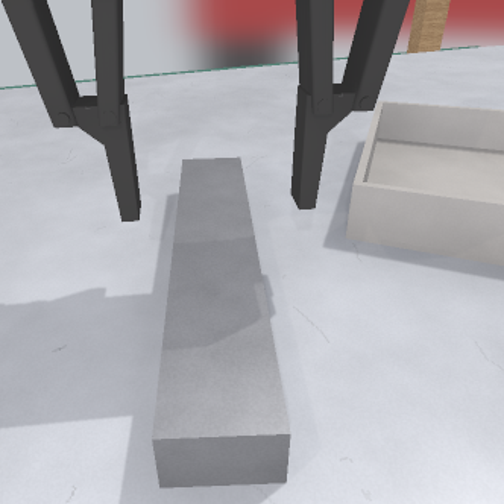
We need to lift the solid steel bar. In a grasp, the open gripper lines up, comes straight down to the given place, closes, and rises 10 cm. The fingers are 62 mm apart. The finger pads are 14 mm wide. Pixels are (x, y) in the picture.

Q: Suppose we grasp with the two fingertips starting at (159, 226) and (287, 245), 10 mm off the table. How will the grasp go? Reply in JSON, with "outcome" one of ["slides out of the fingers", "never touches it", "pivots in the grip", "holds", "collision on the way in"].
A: {"outcome": "pivots in the grip"}
